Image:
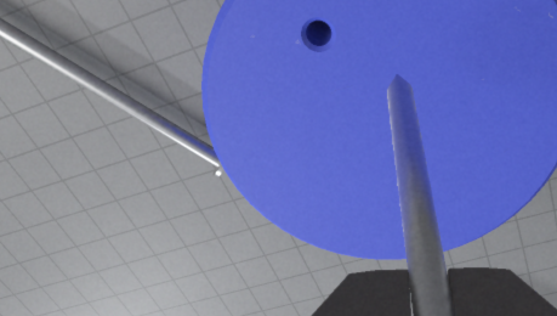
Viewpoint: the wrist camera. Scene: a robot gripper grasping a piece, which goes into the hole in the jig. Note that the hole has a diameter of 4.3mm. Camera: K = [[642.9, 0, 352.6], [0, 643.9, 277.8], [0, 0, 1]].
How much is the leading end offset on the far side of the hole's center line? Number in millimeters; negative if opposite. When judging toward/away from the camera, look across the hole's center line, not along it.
1
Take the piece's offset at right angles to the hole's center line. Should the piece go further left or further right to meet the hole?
left
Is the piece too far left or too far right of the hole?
right
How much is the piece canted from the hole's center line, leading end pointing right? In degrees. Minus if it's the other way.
-2
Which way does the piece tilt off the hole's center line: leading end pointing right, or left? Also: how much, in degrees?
Left, 2°
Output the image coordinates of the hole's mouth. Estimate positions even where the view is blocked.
[318, 34]
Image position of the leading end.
[397, 75]
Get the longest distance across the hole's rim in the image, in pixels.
27 px
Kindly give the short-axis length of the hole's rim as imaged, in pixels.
25 px
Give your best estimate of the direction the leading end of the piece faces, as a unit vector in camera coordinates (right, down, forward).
[-0.01, -0.66, 0.75]
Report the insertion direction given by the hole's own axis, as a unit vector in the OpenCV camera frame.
[0.03, -0.66, 0.75]
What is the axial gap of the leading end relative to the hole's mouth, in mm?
12 mm
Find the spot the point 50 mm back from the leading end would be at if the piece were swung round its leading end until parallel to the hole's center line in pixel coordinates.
[409, 301]
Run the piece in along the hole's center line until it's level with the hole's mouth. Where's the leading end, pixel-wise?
[395, 46]
